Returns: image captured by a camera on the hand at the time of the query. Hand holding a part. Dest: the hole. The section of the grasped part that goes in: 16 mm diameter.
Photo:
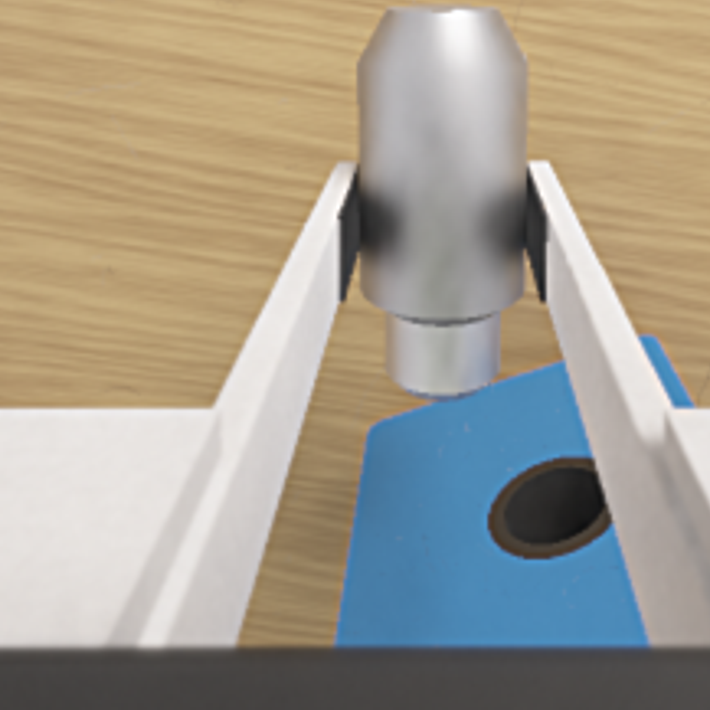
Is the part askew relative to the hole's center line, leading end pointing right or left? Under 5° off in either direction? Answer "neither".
left
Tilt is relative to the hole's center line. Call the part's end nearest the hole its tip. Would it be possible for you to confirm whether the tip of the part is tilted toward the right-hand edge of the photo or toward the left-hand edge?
It is tilted toward the left-hand edge.
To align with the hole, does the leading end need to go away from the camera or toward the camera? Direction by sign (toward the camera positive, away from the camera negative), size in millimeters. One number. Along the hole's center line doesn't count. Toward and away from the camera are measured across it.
-5.6
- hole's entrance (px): (554, 504)
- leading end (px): (442, 380)
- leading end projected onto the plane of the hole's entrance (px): (507, 552)
